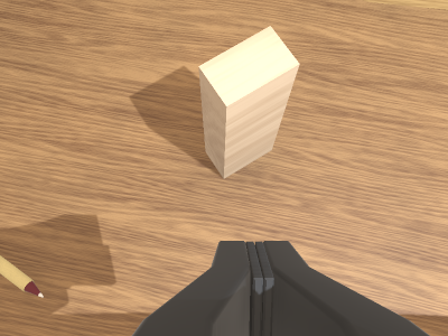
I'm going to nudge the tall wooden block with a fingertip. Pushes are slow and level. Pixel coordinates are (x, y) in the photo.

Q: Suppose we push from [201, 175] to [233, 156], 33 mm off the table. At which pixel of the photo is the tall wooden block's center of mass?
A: [242, 116]

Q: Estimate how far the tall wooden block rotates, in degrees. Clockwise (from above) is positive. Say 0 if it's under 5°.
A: -22
